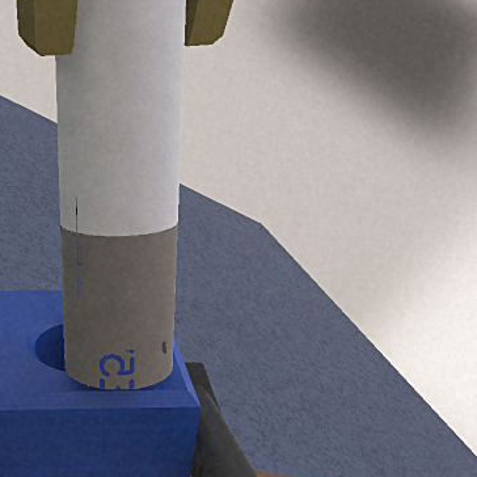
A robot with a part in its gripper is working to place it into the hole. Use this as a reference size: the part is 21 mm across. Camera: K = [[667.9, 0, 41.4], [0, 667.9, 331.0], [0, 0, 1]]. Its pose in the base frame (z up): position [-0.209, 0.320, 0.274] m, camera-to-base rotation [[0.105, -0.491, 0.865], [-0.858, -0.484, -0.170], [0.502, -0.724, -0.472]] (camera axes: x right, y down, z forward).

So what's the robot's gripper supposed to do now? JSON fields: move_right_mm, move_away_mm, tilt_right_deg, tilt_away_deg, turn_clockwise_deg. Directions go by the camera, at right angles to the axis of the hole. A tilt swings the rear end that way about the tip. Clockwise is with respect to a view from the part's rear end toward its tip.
{"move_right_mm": -6.9, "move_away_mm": 11.8, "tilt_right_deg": 3, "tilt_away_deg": -8, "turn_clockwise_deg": 0}

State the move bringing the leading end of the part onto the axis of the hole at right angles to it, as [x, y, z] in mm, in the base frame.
[11.8, 6.1, -3.2]

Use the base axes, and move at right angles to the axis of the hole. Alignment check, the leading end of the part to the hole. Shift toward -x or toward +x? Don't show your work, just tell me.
+x

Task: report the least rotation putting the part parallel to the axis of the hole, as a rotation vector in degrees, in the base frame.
[3, -7, 4]

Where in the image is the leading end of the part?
[118, 366]

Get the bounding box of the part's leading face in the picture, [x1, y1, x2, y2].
[65, 345, 172, 391]

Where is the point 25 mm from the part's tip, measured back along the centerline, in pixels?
[118, 242]

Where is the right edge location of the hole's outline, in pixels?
[137, 343]

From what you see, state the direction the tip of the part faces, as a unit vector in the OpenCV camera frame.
[0.04, 0.93, 0.38]

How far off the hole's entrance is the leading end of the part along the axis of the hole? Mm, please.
1.6 mm

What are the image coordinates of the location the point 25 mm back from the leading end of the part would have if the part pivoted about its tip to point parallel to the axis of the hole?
[126, 249]

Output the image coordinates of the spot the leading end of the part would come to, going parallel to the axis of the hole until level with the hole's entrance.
[117, 373]
